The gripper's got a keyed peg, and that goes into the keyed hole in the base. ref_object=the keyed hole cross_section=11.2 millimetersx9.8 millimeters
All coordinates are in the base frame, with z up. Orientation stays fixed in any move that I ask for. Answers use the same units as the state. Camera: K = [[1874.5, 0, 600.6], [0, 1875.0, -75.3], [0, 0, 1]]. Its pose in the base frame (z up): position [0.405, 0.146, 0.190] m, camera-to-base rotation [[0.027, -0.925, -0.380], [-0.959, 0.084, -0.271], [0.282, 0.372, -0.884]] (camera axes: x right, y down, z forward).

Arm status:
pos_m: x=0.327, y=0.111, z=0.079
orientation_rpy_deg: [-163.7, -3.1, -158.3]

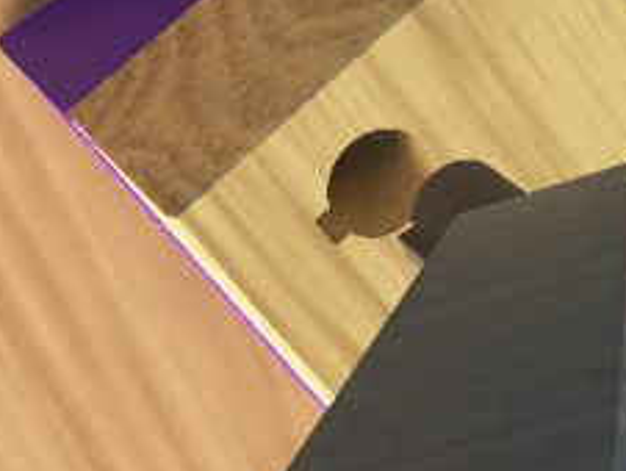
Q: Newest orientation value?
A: [-163.7, -3.1, -158.3]
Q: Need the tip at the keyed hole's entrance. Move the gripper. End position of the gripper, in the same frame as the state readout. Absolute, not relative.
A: x=0.327, y=0.117, z=0.073
